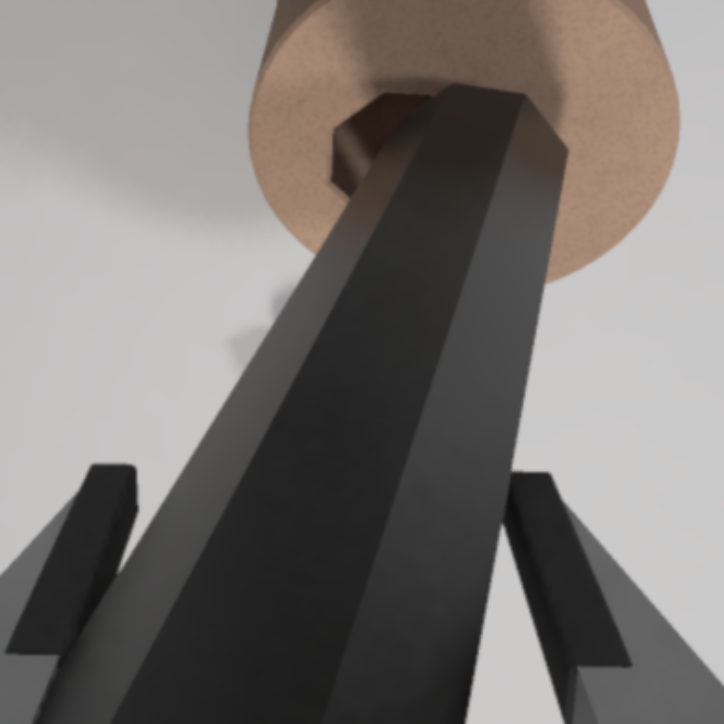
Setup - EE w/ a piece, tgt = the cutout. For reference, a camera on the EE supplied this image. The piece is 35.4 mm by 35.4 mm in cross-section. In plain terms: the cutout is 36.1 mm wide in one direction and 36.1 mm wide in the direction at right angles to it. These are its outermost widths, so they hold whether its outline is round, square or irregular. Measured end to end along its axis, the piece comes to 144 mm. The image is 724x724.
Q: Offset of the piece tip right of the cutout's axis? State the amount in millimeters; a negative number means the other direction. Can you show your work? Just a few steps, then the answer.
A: Tip at [477, 166], cutout at [411, 164]
Gap along the axis ≈ 9.1 mm
Pushed straight in, it lands at [475, 141]
Its miss has a component of 64.5 px right
Scale that way ≈ 4.56 px/mm
Offset = 64.5 / 4.56 = 14.1 mm
Final answer: 14.1

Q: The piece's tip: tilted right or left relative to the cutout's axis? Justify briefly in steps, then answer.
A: Tip at [477, 166]
50 mm back along its center line: [430, 289]
If it were straight, that would be at [488, 345]
The difference has a component of 56.8 px left
At about 6.04 px/mm, that's 56.8 / 6.04 = 9.4 mm
Its rear end leans asin(9.4 / 50) = 11° that way, so its tip points right
Final answer: Right

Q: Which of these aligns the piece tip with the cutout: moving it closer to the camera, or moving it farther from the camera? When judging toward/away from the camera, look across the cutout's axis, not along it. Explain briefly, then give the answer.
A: Tip at [477, 166], cutout at [411, 164]
Gap along the axis ≈ 9.1 mm
Pushed straight in, it lands at [475, 141]
Its miss has a component of 21.6 px closer to the camera
Scale that way ≈ 3.64 px/mm
Offset = 21.6 / 3.64 = 5.9 mm
Final answer: Farther

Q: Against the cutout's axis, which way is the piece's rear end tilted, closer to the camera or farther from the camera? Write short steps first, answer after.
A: Tip at [477, 166]
50 mm back along its center line: [430, 289]
If it were straight, that would be at [488, 345]
The difference has a component of 46.9 px closer to the camera
At about 4.13 px/mm, that's 46.9 / 4.13 = 11.4 mm
Its rear end leans asin(11.4 / 50) = 13° that way, so its tip points farther from the camera
Final answer: Closer
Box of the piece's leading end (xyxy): [393, 84, 567, 243]
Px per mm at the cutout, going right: 4.5
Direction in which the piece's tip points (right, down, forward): [0.30, -0.44, 0.85]
